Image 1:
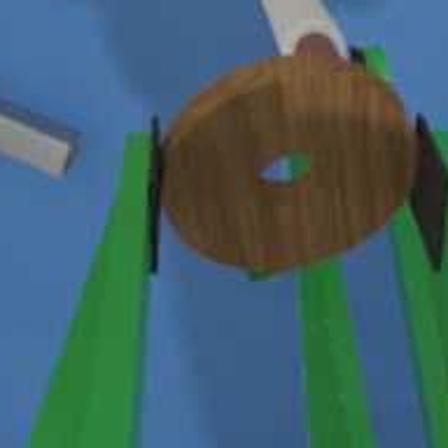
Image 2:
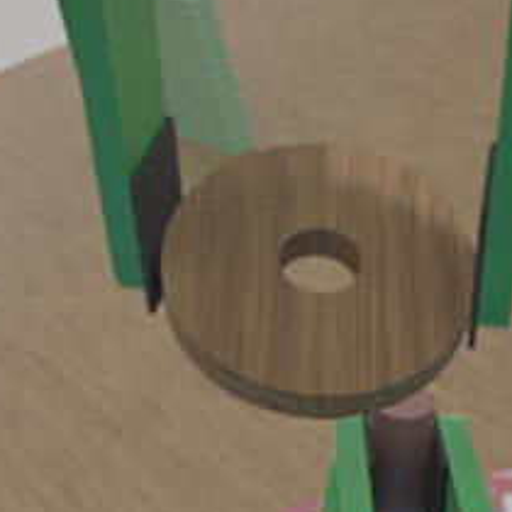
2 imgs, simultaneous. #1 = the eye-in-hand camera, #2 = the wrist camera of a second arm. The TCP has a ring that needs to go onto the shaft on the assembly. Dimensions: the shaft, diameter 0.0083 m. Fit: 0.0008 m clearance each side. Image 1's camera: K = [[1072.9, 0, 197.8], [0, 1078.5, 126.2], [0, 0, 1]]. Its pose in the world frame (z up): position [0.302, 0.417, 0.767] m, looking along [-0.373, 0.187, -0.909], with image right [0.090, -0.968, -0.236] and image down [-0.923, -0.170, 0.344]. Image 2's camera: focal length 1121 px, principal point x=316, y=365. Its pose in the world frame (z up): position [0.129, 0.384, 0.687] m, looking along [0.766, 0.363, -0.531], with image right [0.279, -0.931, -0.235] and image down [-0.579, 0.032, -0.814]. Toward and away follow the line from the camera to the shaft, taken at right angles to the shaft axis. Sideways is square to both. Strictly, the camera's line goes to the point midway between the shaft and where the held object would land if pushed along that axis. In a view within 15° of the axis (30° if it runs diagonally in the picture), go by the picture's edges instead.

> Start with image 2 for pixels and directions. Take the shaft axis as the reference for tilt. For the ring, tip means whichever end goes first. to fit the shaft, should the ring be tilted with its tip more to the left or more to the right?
right

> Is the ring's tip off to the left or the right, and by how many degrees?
The left, 5°

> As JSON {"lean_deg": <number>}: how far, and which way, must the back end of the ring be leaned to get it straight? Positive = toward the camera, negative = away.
{"lean_deg": -25}

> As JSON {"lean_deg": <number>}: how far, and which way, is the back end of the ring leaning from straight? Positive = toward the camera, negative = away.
{"lean_deg": 25}

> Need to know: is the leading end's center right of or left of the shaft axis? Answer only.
left

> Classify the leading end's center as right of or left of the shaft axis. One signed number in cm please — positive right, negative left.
-1.15

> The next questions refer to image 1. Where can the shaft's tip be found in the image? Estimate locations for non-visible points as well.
x=346, y=115

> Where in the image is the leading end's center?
x=283, y=155

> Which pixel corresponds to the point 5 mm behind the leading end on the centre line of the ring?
x=291, y=179

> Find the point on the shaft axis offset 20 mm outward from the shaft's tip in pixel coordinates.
x=366, y=155

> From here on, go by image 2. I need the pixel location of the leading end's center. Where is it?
x=317, y=287

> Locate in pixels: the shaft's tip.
x=403, y=399

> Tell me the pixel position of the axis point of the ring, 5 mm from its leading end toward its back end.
x=320, y=262

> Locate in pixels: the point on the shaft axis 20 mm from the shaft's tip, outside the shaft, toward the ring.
x=413, y=261

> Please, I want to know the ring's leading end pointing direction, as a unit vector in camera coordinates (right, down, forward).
[-0.07, 0.54, 0.84]

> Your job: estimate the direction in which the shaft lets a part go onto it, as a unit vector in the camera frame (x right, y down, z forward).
[-0.02, 0.85, 0.53]

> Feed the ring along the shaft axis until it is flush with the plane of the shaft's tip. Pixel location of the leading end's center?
x=315, y=395

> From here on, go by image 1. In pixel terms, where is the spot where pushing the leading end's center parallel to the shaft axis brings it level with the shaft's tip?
x=275, y=124

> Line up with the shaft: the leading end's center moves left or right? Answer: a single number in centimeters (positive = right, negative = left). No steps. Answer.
1.11

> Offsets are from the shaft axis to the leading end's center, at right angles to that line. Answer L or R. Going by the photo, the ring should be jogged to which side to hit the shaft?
R
